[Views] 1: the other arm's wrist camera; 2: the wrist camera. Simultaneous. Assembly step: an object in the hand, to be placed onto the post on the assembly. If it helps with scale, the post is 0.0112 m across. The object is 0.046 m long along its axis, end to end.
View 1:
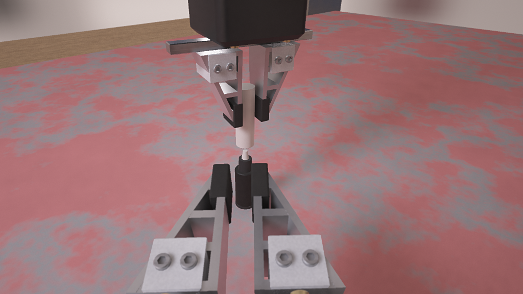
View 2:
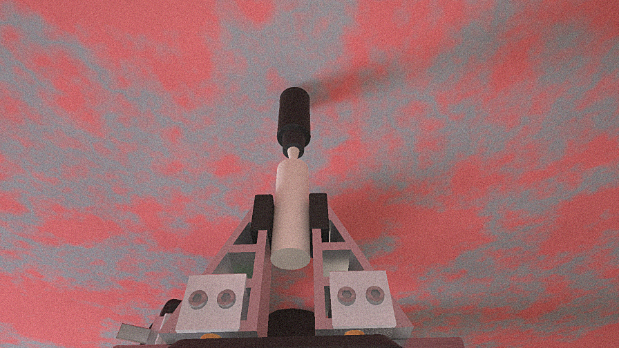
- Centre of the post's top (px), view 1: x=245, y=150
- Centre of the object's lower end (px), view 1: x=245, y=143
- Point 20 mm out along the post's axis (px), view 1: x=245, y=127
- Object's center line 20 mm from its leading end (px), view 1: x=245, y=120
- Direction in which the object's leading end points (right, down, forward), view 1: [-0.02, 0.86, 0.51]
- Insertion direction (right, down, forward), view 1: [-0.02, 0.86, 0.51]
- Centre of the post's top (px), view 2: x=293, y=160
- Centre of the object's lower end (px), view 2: x=292, y=169
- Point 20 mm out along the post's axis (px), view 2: x=292, y=192
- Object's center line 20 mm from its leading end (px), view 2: x=291, y=203
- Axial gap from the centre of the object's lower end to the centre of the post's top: 6 mm
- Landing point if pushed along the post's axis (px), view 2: x=293, y=160
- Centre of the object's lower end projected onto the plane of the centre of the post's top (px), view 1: x=245, y=150
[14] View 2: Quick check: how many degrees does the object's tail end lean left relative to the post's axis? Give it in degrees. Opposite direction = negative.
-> 0
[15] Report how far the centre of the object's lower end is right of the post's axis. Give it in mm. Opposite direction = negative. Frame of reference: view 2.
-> 0
